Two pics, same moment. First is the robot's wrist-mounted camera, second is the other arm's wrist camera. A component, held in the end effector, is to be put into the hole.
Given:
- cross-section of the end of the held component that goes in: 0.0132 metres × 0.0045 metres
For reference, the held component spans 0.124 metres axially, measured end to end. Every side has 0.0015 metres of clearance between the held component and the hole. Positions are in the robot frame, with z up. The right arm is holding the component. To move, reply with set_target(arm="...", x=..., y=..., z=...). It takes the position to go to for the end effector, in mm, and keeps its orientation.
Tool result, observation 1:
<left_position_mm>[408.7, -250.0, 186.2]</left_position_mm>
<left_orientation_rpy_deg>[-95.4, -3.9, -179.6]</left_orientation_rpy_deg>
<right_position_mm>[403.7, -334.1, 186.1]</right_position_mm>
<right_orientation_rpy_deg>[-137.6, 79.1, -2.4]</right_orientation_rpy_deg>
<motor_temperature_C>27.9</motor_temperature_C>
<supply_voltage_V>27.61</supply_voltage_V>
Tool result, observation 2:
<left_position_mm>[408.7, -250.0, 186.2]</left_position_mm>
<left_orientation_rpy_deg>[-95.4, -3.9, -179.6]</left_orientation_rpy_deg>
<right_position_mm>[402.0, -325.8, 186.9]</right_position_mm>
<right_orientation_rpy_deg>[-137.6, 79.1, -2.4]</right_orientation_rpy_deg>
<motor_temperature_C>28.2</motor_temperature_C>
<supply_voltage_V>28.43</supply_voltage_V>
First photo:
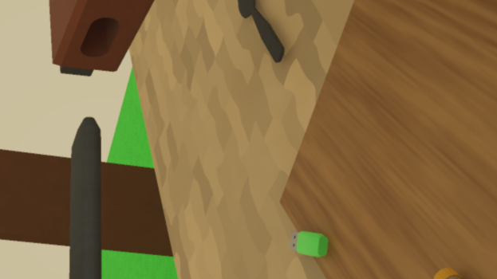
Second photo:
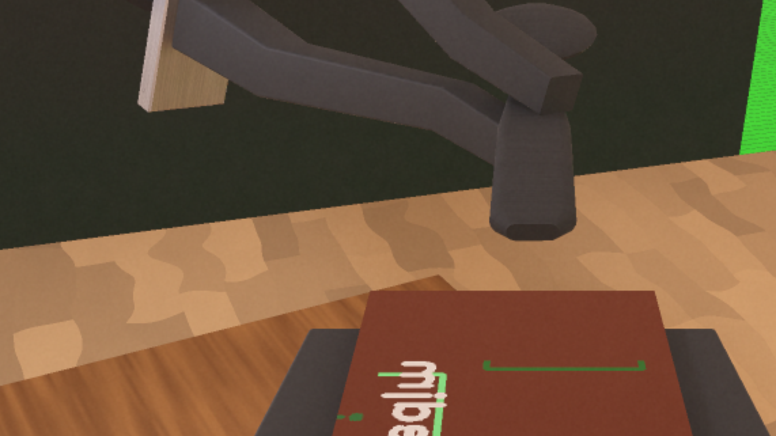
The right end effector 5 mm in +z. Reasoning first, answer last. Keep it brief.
Now at [402.0, -325.8, 186.9]
Move by [0.0, 0.0, 5.0]
x: 402.0 + 0.0 = 402.0
y: -325.8 + 0.0 = -325.8
z: 186.9 + 5.0 = 191.9
Answer: set_target(arm="right", x=402.0, y=-325.8, z=191.9)
